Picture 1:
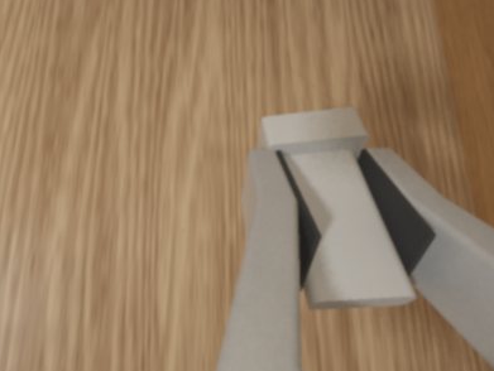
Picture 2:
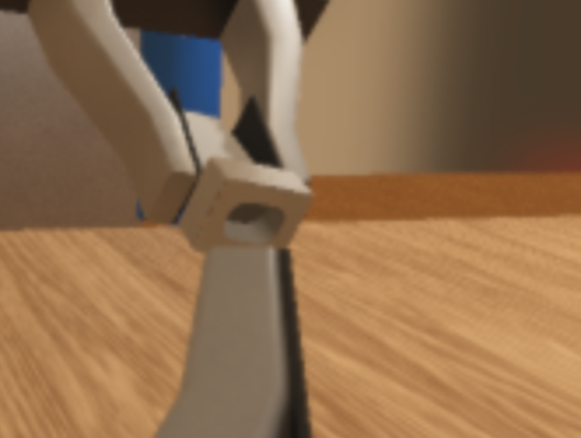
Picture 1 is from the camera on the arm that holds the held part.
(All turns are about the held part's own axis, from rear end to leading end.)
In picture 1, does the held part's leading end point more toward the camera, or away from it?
Away
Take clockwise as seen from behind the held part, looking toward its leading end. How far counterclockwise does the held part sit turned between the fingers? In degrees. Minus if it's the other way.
8
